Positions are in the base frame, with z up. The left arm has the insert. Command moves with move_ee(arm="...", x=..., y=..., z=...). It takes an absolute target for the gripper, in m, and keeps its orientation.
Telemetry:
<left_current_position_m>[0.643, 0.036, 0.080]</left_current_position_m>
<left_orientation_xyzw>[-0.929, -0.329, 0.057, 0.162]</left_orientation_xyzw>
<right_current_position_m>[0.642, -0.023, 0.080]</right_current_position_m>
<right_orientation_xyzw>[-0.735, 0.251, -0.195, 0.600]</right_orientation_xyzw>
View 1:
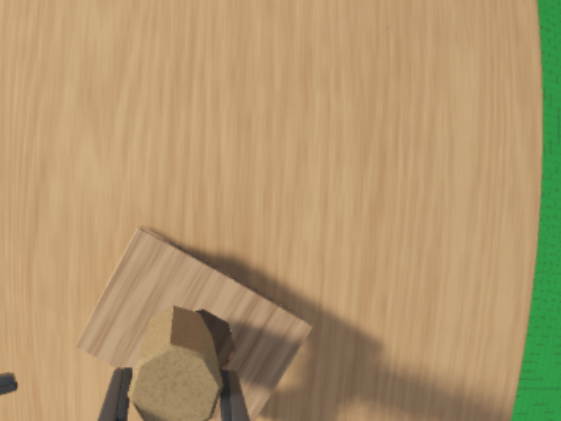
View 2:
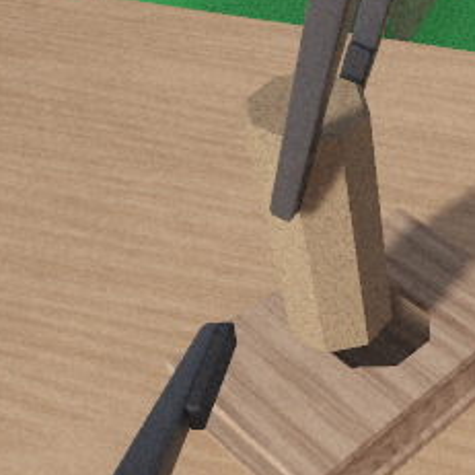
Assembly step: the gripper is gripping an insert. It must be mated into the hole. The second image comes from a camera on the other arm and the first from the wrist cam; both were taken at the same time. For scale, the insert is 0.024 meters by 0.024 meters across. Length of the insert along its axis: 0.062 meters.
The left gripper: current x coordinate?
0.643 m
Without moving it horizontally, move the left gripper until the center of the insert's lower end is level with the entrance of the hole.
move_ee(arm="left", x=0.643, y=0.036, z=0.069)
